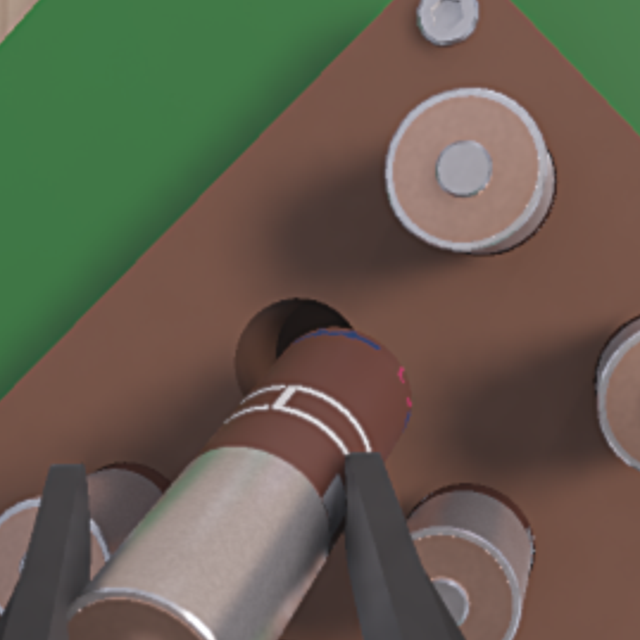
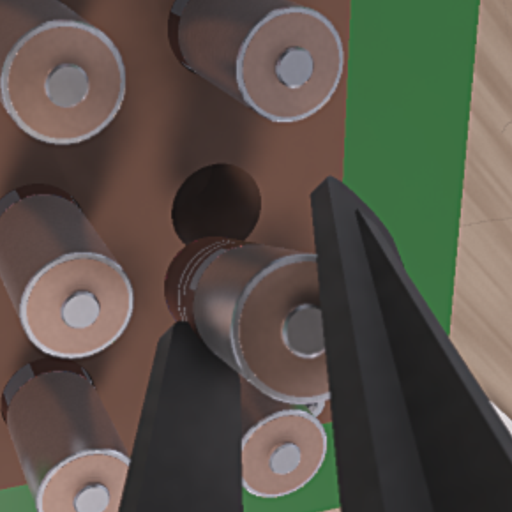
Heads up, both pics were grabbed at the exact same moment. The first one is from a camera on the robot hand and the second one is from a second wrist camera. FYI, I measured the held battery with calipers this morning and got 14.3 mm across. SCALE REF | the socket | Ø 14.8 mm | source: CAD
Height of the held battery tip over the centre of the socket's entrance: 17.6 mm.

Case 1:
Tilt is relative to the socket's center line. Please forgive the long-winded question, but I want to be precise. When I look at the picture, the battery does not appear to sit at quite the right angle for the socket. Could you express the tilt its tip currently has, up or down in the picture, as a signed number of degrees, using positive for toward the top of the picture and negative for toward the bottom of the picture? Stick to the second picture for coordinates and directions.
-19°

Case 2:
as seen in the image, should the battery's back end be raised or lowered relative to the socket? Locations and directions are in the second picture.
it should be lowered.

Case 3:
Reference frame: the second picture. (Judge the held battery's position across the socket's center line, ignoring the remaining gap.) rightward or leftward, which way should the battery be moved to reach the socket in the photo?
rightward

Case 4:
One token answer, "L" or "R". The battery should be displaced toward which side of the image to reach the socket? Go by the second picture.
R

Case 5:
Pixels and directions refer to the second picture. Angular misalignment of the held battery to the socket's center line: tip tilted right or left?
Right

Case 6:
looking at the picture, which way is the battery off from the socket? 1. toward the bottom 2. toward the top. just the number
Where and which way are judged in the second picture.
1

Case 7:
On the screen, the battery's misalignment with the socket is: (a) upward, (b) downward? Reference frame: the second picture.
(b) downward
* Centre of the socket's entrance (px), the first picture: (298,363)
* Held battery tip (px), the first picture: (343,392)
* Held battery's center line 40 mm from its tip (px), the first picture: (192,602)
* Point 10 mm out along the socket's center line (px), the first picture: (279,369)
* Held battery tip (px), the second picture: (214,287)
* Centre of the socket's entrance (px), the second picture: (217,209)
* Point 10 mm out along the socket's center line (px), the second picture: (240,231)
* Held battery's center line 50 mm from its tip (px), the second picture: (305,329)
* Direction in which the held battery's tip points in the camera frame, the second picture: [-0.20, -0.06, 0.98]
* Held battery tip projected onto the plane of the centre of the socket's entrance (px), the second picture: (175,243)
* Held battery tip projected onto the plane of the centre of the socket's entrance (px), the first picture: (369,379)
